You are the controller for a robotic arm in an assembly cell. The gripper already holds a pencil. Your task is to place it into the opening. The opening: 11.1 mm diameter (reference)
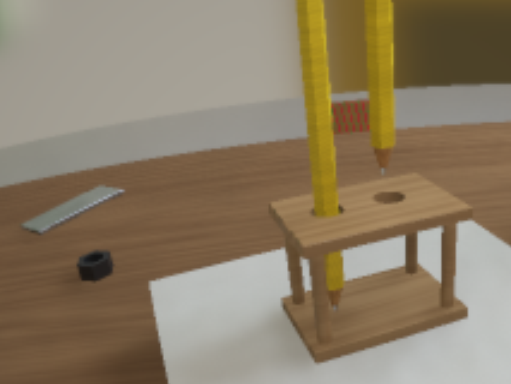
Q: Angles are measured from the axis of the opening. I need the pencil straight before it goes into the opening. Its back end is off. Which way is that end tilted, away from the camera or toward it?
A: Toward the camera.
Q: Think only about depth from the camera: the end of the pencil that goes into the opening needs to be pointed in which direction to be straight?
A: Toward the camera
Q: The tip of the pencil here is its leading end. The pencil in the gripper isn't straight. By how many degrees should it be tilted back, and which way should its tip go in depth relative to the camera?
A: 5°, tip toward the camera
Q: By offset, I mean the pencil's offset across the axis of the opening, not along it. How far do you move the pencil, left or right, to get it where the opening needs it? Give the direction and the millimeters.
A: 1 mm right
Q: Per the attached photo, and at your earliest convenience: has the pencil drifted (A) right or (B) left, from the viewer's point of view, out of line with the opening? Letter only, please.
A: B
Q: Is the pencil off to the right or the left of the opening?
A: It's off to the left.
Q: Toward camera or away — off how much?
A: 5 mm toward the camera.
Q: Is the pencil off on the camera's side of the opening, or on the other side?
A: the camera's side
